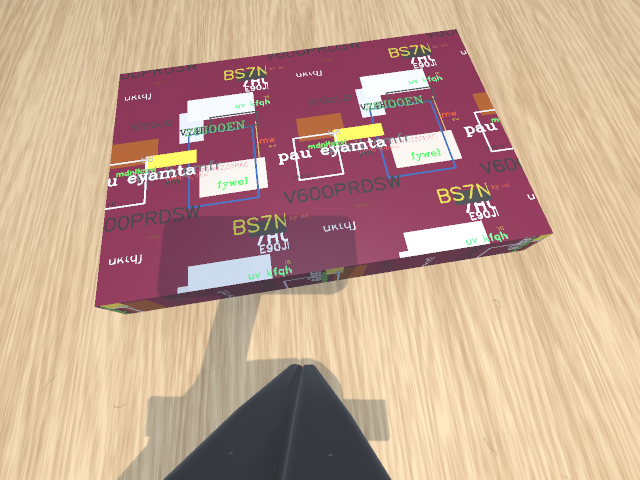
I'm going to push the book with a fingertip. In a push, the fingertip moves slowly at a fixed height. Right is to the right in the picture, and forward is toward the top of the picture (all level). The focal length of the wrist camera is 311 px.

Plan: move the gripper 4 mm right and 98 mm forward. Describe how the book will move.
It slides along with almost no turn.

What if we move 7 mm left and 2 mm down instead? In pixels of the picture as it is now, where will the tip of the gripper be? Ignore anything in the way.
(285, 369)

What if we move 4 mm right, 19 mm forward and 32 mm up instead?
(308, 308)

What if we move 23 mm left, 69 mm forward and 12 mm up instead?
(251, 201)
